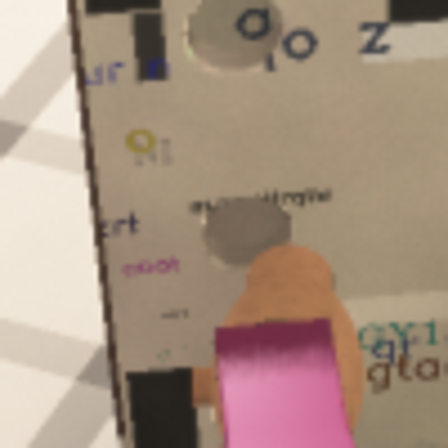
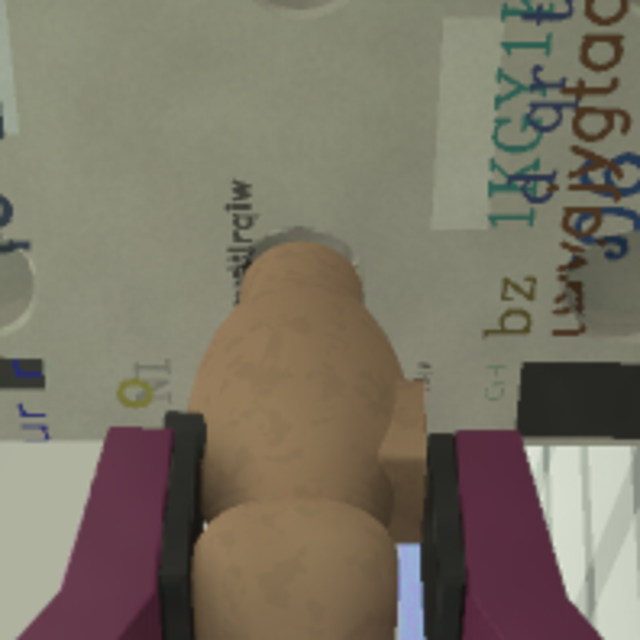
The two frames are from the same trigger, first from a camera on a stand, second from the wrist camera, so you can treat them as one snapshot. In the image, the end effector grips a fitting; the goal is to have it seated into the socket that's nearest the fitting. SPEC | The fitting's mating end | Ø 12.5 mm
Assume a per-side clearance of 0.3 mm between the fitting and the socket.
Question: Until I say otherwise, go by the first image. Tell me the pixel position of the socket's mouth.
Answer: (247, 235)
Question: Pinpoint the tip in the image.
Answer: (290, 276)
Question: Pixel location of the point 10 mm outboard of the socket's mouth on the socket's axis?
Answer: (252, 279)
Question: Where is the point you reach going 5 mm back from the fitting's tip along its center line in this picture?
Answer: (289, 299)
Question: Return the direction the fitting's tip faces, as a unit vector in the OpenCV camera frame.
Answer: [0.01, -0.71, 0.71]
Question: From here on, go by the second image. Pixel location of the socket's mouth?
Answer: (299, 285)
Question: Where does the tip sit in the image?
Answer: (302, 289)
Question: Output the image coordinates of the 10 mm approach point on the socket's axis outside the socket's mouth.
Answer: (298, 335)
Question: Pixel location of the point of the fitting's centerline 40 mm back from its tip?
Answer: (296, 567)
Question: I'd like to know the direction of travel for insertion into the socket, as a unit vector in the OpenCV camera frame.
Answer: [0.02, -0.65, 0.76]
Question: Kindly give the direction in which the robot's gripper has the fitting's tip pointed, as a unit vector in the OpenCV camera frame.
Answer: [0.02, -0.73, 0.69]
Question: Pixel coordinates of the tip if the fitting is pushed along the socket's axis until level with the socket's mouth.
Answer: (303, 241)
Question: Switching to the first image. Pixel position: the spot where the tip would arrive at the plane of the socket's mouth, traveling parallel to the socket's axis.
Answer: (284, 234)
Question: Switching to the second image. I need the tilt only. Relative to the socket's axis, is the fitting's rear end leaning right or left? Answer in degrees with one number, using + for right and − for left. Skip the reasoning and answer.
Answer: 0
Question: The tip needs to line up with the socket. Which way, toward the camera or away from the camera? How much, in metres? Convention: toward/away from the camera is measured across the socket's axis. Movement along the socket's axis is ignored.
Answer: Away, 0.0055 m
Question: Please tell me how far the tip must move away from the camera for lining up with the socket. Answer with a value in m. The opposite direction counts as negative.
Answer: 0.0055
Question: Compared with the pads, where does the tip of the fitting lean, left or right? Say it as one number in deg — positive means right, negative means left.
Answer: 0
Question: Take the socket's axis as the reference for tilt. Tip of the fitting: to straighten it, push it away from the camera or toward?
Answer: Away
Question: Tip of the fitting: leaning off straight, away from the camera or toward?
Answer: Toward
